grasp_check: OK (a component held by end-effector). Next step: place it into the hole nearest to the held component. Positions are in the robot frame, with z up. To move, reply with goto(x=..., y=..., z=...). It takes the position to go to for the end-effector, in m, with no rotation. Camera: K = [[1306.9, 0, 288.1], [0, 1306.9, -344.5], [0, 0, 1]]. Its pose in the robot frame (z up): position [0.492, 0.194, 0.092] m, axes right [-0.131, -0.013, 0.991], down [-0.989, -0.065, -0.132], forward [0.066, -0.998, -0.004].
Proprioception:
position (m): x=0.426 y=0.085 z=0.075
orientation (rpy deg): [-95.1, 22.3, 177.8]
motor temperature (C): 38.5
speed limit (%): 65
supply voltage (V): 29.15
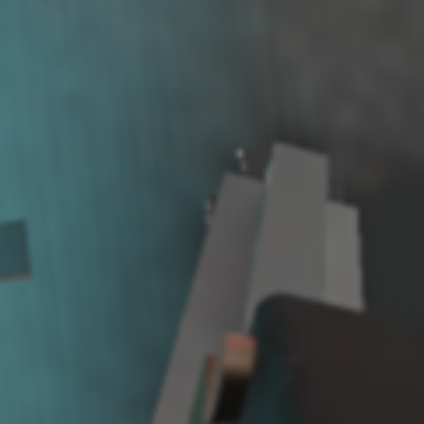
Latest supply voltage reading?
29.15 V
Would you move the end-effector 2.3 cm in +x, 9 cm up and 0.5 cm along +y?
goto(x=0.449, y=0.090, z=0.165)
